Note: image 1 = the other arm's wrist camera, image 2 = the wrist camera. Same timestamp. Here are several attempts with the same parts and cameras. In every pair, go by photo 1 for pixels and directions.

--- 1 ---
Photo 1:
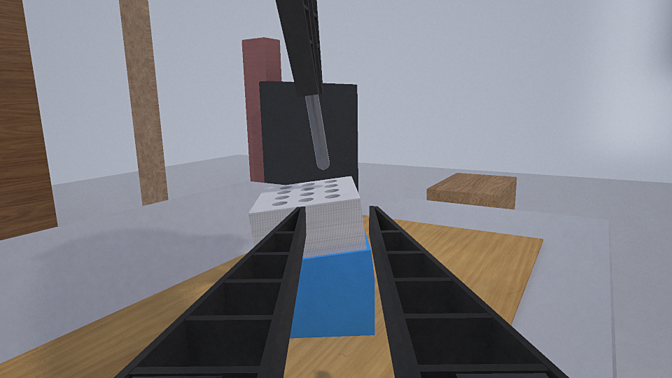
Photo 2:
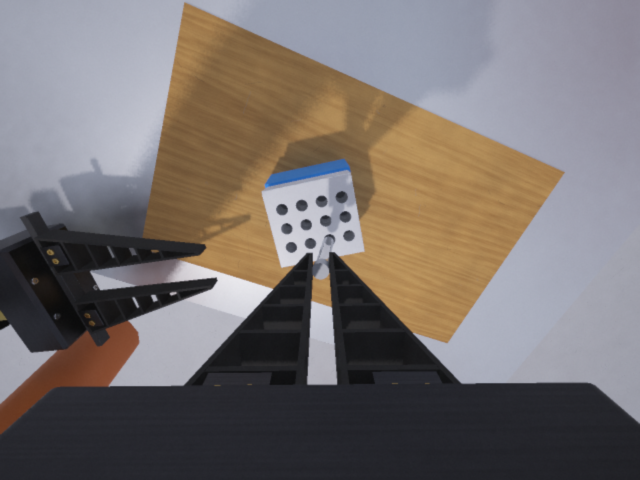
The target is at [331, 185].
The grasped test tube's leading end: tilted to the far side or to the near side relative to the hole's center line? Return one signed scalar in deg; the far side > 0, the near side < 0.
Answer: 5.7
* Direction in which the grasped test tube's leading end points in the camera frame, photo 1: [0.15, 0.94, 0.30]

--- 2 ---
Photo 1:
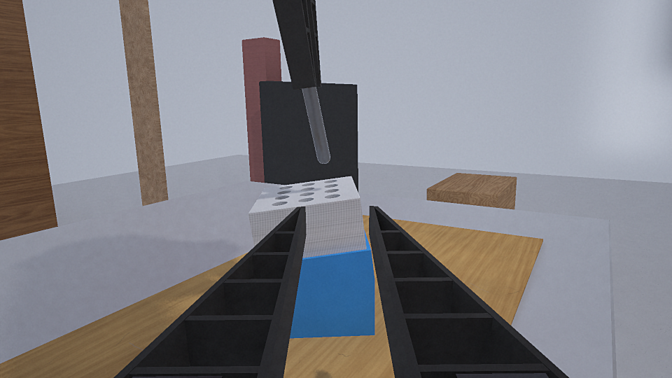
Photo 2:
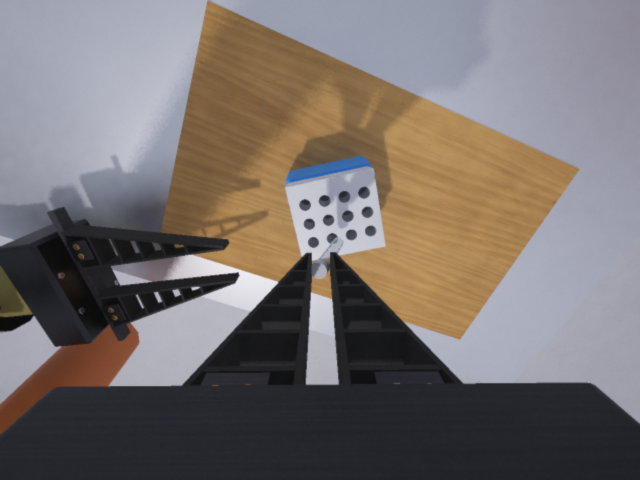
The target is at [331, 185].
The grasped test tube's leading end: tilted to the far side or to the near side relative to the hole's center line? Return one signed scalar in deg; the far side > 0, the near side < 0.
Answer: 13.9
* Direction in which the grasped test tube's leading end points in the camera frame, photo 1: [0.18, 0.88, 0.44]

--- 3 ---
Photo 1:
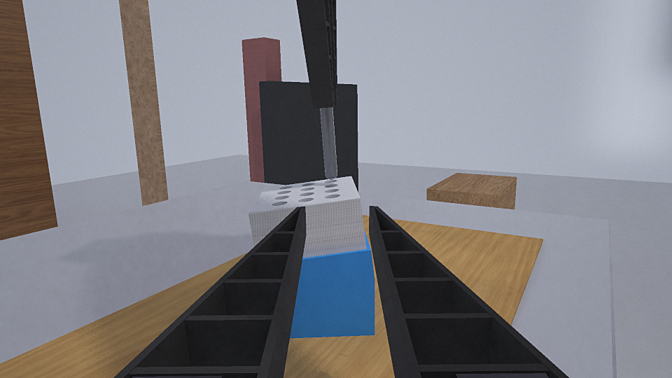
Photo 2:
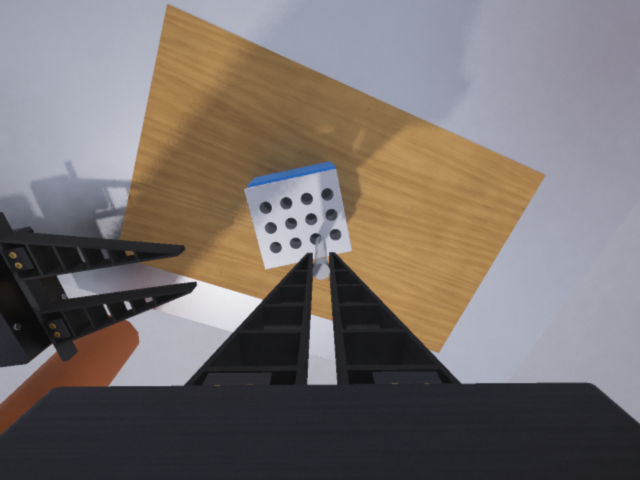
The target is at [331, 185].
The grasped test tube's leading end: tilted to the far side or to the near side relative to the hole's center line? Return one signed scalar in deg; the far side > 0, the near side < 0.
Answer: 3.2
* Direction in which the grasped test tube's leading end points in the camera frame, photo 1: [0.07, 0.96, 0.26]

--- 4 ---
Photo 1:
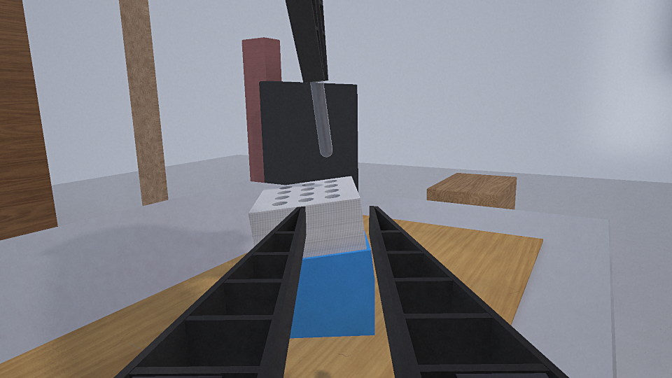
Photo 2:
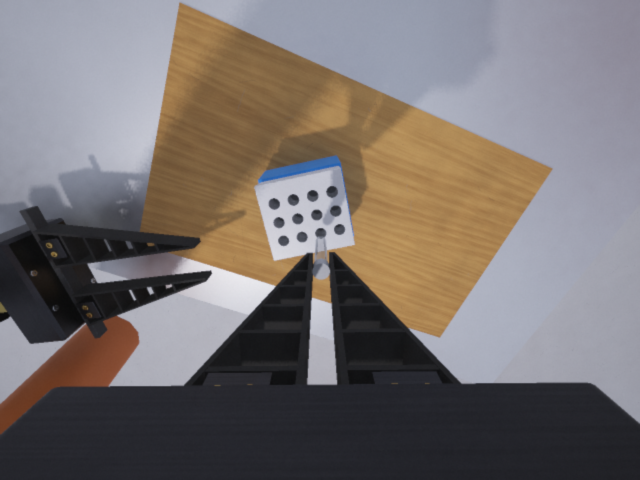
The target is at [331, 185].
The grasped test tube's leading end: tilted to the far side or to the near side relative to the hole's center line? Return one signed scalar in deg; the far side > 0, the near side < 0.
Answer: 0.0
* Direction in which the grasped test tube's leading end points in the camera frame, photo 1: [0.13, 0.97, 0.21]

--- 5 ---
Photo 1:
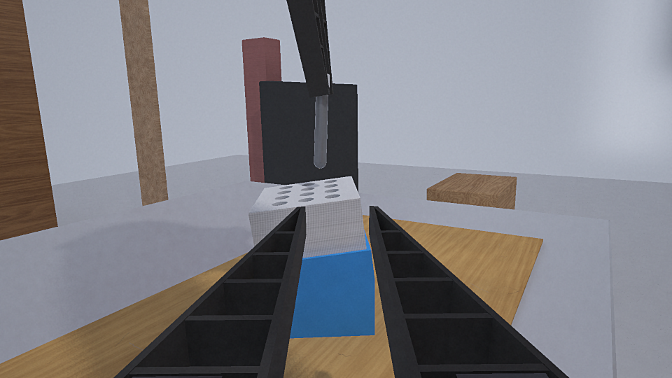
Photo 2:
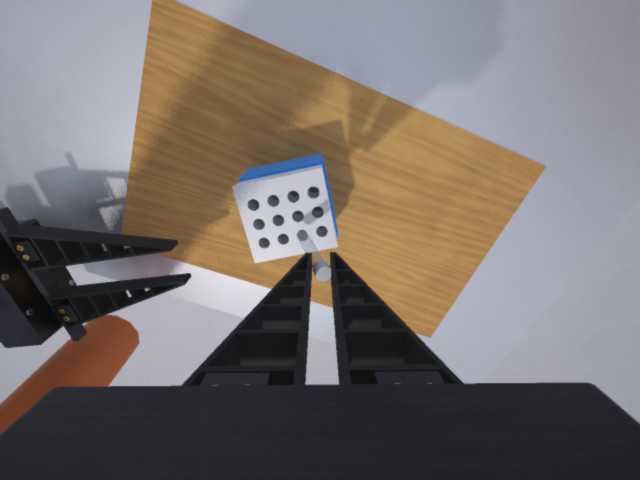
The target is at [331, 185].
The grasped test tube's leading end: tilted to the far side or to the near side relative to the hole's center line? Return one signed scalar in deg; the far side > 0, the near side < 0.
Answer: -13.7
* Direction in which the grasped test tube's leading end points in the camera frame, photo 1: [-0.02, 1.00, -0.03]

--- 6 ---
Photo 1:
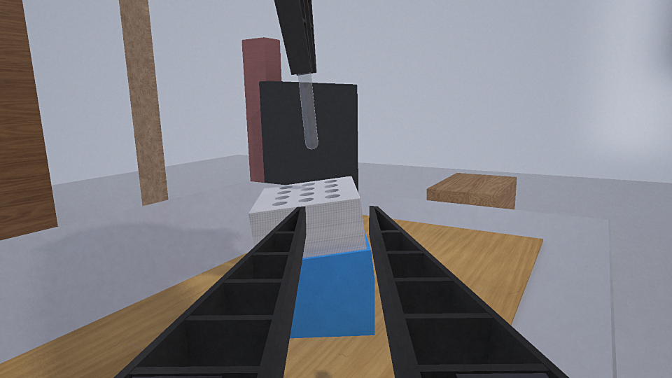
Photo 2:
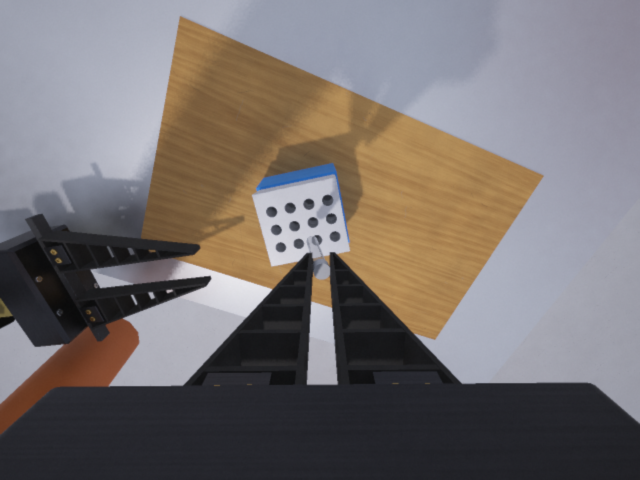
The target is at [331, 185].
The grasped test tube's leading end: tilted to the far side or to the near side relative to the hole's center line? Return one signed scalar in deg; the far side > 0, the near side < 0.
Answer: -6.8
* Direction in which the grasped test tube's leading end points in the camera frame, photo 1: [0.10, 0.99, 0.09]
